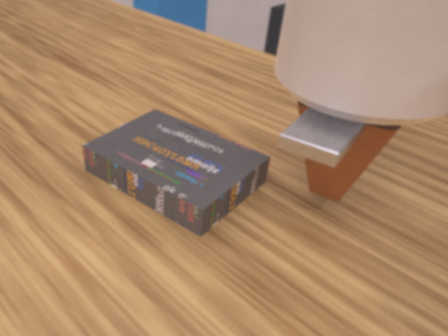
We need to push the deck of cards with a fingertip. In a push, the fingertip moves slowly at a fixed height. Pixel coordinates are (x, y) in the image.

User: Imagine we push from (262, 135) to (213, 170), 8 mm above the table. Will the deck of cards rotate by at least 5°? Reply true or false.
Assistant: true
